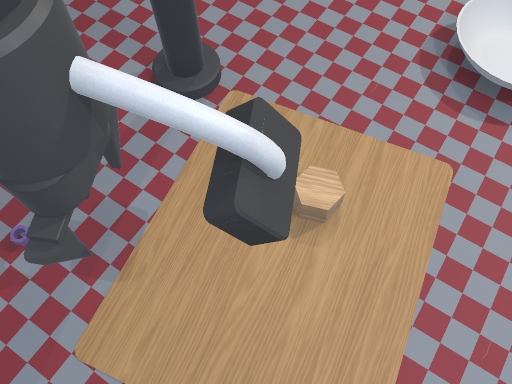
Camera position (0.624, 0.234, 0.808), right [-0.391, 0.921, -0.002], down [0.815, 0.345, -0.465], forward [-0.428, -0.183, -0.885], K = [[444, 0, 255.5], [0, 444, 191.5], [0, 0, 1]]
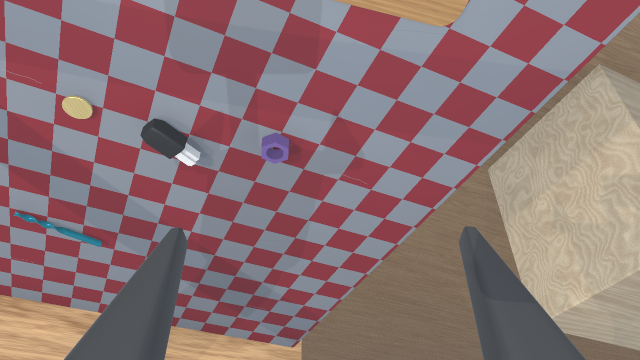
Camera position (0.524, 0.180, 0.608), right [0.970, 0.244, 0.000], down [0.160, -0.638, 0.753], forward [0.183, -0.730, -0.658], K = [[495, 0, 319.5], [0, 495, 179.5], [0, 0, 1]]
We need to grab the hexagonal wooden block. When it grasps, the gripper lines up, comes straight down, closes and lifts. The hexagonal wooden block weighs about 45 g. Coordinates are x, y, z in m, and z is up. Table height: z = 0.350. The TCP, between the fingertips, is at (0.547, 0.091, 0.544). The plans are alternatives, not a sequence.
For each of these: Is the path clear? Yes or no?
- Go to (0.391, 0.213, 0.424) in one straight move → Yes
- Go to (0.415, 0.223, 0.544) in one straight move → Yes
